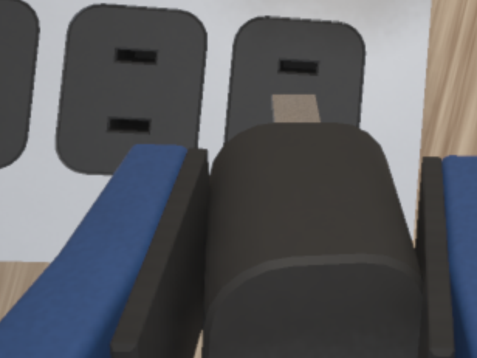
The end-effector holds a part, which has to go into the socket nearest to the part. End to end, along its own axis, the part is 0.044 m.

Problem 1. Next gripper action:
Tilt the part's rear end 6 deg to the left and 24 deg toward the top of the picture, pivoting on its tip. Move the part 0.2 cm toward the top of the picture. Then push it straight in.
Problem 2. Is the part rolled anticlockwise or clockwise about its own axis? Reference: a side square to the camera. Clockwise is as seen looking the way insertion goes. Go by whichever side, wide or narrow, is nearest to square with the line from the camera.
Clockwise
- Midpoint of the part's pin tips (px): (289, 134)
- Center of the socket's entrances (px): (295, 100)
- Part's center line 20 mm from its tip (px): (300, 214)
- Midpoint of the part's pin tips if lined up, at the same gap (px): (289, 118)
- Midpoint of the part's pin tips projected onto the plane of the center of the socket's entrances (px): (295, 113)
